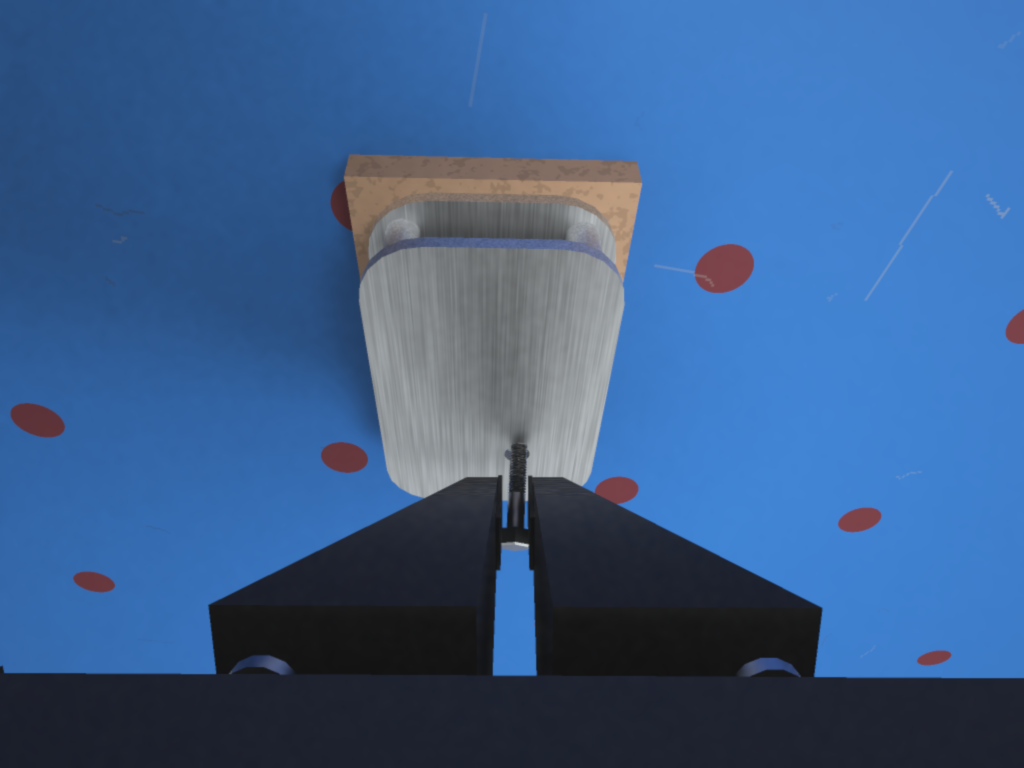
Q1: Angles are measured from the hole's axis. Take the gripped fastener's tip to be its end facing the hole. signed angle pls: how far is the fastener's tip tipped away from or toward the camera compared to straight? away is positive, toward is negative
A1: -16°
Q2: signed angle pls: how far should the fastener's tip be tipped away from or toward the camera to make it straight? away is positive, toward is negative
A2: +16°
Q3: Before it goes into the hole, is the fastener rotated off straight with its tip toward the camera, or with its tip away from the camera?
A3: It's rotated with its tip toward the camera.
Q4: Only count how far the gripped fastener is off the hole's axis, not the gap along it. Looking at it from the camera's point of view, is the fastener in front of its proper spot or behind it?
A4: front
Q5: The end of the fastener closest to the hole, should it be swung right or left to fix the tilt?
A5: It should be swung left.
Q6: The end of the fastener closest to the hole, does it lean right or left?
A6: It leans right.
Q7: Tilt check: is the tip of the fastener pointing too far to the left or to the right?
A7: right
